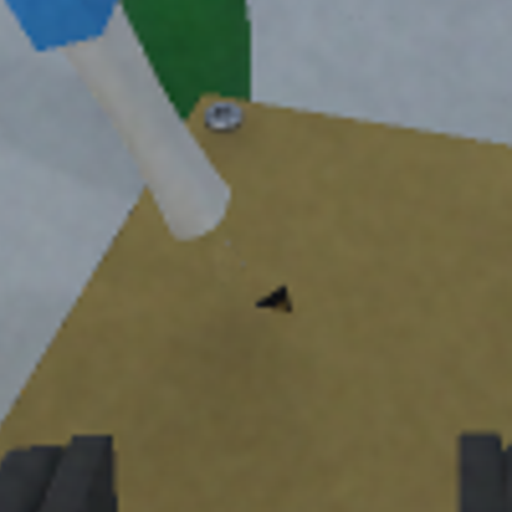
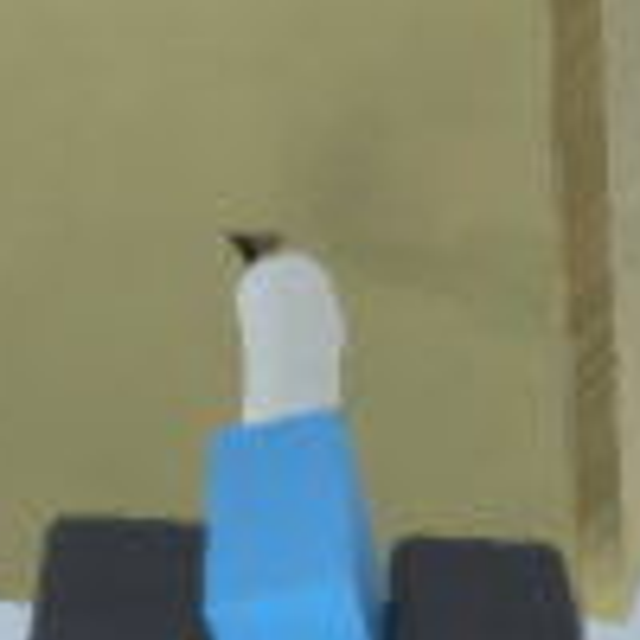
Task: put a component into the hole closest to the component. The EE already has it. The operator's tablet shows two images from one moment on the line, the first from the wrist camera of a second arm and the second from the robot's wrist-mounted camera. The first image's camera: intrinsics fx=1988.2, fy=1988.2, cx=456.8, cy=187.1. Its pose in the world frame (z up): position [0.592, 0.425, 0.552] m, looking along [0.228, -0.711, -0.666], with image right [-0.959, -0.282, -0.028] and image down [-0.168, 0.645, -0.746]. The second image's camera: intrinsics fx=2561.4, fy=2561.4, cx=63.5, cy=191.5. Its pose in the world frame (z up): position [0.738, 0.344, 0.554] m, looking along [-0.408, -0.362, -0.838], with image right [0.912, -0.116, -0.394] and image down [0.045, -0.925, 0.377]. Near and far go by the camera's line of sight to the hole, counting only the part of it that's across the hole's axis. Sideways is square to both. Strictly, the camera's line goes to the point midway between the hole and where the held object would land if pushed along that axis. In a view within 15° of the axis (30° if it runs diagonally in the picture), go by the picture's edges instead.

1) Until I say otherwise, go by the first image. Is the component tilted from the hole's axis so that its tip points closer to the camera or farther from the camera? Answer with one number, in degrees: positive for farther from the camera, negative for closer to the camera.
-7
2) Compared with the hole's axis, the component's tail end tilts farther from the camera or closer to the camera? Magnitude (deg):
Farther, 7°
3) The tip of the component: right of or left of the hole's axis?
Left
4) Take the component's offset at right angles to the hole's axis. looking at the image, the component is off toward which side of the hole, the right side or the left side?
the left side
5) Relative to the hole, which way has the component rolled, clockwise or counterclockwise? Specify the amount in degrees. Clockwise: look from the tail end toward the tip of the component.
Hard to tell from this view: somewhere between 2° clockwise and 34° counterclockwise. I'd look again from closer, or from another side.
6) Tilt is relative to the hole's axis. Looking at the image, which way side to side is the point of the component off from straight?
Right
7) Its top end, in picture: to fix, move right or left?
right
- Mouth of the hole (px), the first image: x=277, y=300
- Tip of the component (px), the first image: x=238, y=274
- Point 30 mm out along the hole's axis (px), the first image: x=254, y=116
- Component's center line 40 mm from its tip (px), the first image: x=88, y=23
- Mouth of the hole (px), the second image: x=257, y=250
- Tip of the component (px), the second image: x=288, y=263
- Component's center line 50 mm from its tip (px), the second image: x=297, y=559
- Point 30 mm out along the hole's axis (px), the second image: x=117, y=417
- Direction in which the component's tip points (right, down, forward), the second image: [0.07, -0.33, 0.94]
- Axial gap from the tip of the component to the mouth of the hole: 4.5 mm
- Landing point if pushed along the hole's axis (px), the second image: x=306, y=241
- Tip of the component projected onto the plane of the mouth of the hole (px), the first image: x=241, y=300
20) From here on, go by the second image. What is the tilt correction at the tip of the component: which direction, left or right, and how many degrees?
Right, 13°
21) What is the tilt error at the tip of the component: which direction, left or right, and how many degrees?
Left, 13°
